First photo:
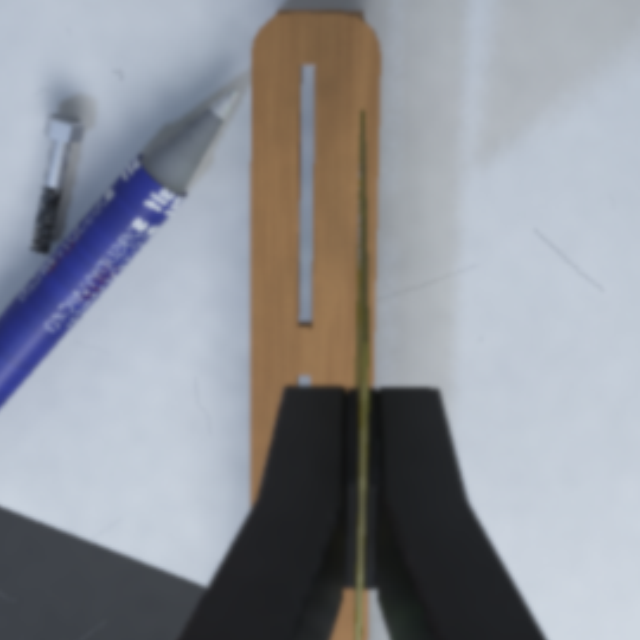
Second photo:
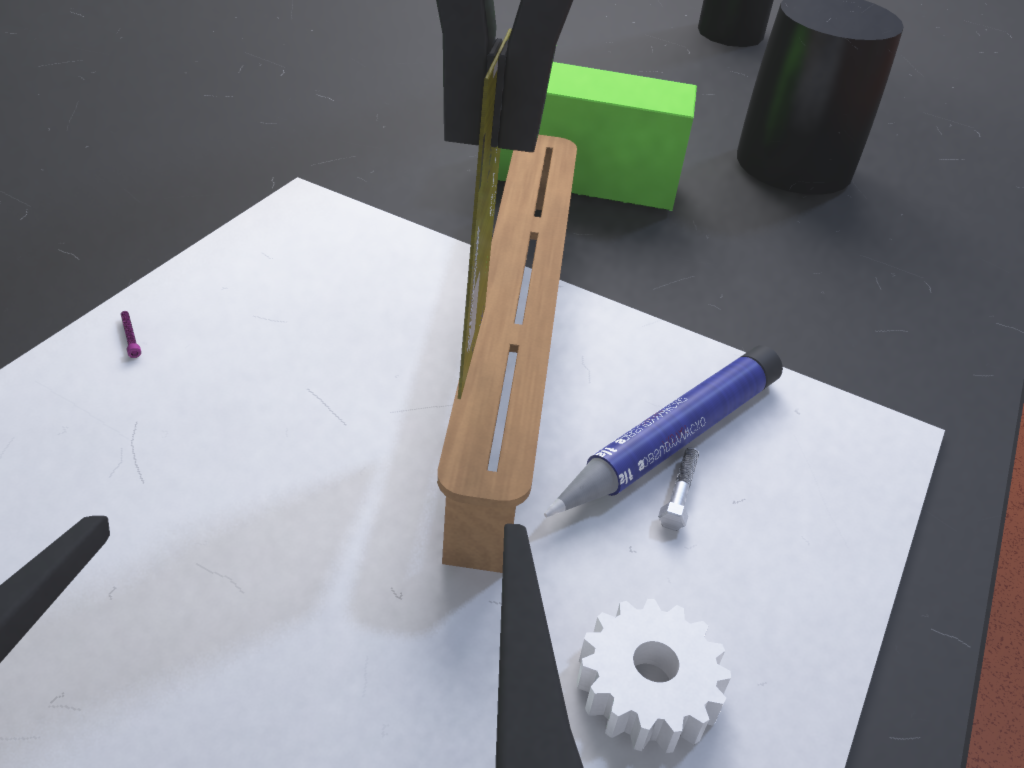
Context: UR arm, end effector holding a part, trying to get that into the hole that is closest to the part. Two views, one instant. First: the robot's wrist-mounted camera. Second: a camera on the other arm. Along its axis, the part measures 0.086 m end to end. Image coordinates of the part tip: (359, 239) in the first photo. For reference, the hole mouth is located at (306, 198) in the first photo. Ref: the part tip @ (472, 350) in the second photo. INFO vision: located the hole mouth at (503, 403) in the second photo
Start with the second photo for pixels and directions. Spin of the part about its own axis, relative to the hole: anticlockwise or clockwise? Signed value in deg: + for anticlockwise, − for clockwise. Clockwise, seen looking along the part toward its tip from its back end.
0
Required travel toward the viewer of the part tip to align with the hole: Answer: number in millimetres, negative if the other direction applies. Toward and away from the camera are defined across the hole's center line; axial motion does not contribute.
5.2
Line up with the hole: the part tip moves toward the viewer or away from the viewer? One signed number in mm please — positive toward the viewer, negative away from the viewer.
5.2
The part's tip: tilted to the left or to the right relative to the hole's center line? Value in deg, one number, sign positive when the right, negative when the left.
-1
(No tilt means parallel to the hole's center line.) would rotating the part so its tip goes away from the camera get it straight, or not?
yes
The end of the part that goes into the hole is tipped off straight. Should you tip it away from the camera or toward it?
away
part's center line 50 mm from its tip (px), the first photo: (360, 374)
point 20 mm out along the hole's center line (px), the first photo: (302, 223)
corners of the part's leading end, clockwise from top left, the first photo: (360, 117), (364, 117), (359, 353), (355, 353)
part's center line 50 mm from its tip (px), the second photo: (487, 189)
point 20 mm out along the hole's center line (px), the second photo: (509, 352)
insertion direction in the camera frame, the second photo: [-0.09, 0.74, 0.67]
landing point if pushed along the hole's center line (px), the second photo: (469, 388)
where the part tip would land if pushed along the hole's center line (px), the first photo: (359, 220)
